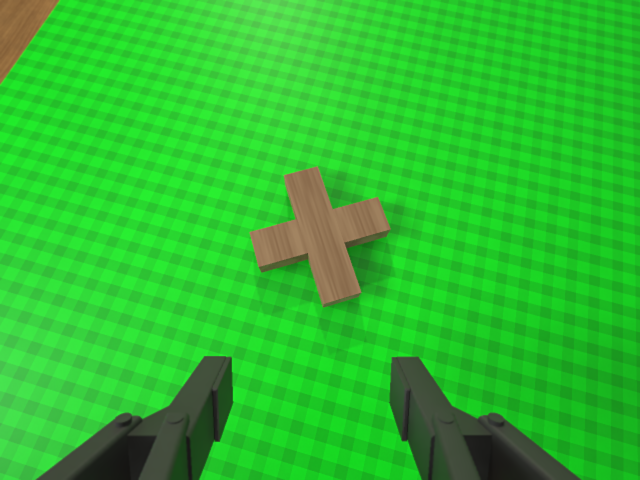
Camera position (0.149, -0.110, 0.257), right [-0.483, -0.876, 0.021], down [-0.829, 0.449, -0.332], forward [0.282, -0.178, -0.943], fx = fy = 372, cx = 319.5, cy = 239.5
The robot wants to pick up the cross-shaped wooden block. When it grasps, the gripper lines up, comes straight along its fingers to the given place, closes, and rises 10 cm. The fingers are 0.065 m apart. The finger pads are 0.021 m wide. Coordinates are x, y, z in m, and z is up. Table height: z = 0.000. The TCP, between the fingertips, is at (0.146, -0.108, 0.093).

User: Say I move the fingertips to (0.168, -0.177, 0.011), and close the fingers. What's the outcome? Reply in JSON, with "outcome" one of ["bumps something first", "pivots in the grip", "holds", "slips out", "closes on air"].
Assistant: {"outcome": "bumps something first"}
